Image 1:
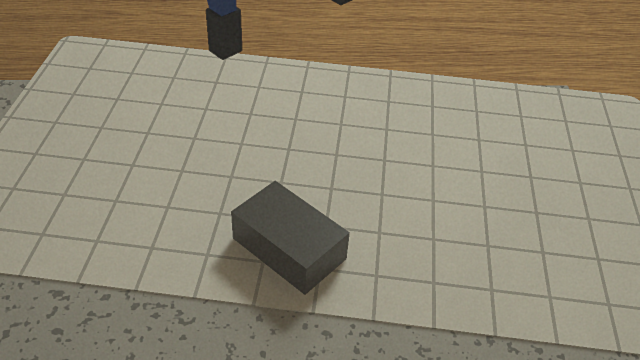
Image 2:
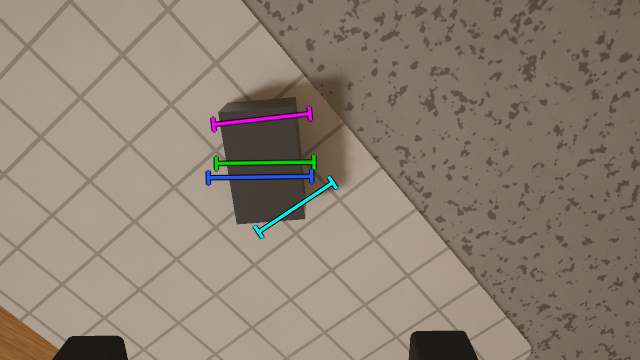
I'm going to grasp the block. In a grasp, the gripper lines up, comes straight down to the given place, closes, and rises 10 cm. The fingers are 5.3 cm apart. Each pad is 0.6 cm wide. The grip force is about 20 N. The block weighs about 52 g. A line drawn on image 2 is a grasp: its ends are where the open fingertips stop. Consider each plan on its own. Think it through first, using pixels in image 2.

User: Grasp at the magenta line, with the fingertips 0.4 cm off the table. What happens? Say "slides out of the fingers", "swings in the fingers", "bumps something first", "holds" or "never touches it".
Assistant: Open fingertips: (213, 124) and (309, 113)
Way in: clear.
The fingers overlap it by 2.1 cm from their tips.
Width at the pads: 3.7 cm
Once gripped, the pads press on it head-on.
Weight: about 52 g
Center of mass: (266, 160), 2.1 cm horizontally from the middle of where it's gripped
The pads can hold that.
Answer: holds

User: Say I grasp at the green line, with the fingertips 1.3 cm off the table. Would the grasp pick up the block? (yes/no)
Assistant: Open fingertips: (216, 163) and (313, 162)
Way in: clear.
The fingers overlap it by 1.2 cm from their tips.
Width at the pads: 3.7 cm
Once gripped, the pads press on it head-on.
Weight: about 52 g
Center of mass: (266, 160), 0.1 cm horizontally from the middle of where it's gripped
The pads can hold that.
Answer: yes
